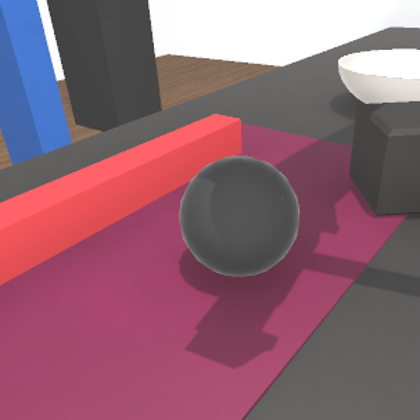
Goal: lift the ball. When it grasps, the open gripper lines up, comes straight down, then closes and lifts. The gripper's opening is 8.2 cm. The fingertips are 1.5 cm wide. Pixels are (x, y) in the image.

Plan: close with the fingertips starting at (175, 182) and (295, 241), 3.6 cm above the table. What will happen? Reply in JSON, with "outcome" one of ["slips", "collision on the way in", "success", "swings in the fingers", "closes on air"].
{"outcome": "success"}
